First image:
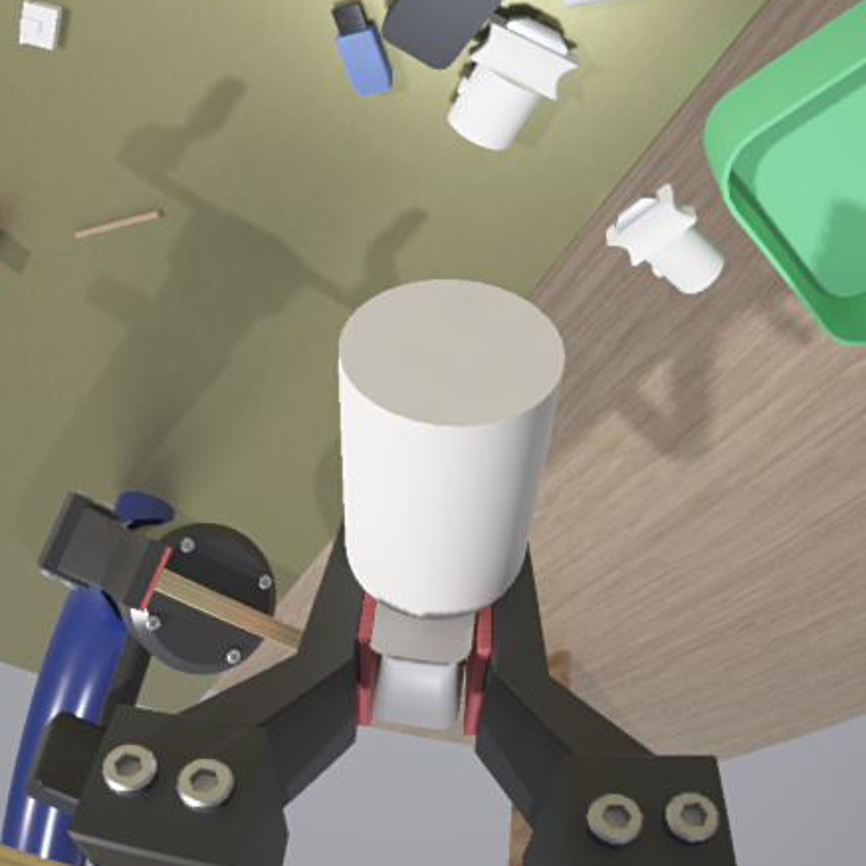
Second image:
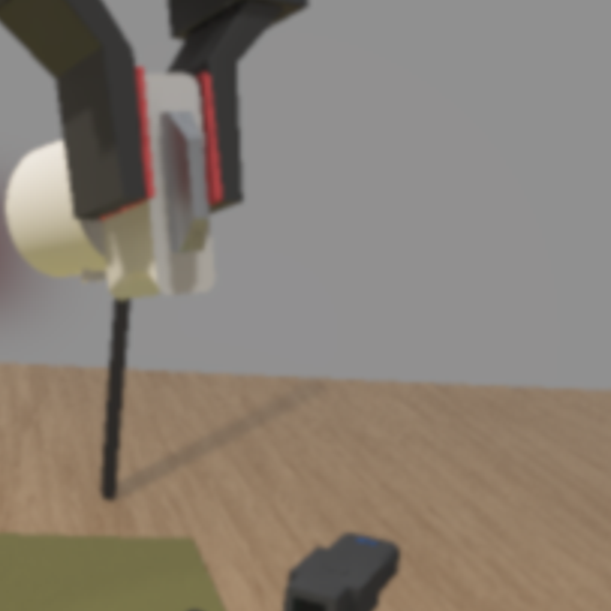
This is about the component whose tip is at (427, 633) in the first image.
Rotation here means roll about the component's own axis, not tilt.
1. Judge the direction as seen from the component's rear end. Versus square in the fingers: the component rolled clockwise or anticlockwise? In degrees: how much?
clockwise, 4°
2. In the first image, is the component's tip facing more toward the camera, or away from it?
away
